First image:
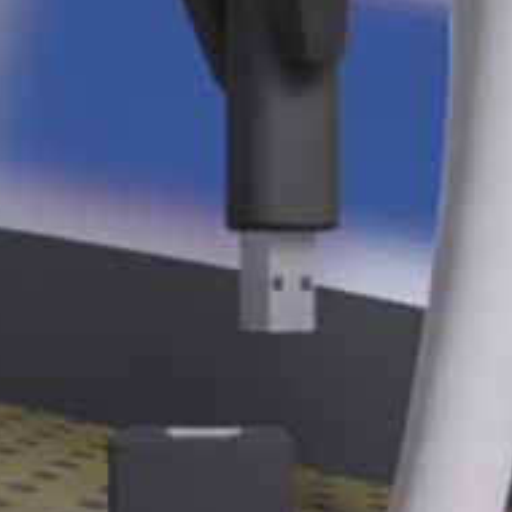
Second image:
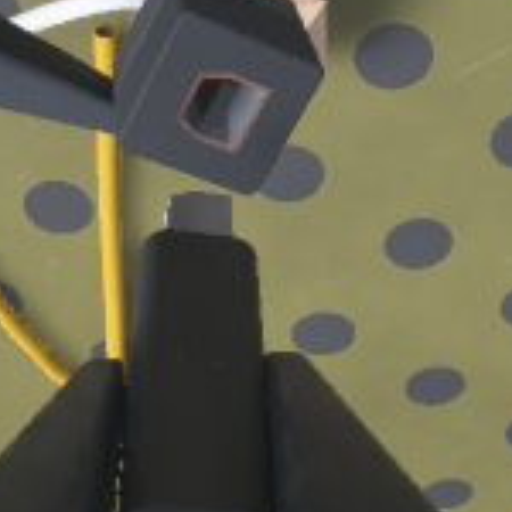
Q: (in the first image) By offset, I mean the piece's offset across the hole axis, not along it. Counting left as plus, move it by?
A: 9.3 mm

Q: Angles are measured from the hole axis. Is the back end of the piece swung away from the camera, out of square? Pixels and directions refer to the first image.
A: No

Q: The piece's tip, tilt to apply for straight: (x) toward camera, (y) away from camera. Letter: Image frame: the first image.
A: x
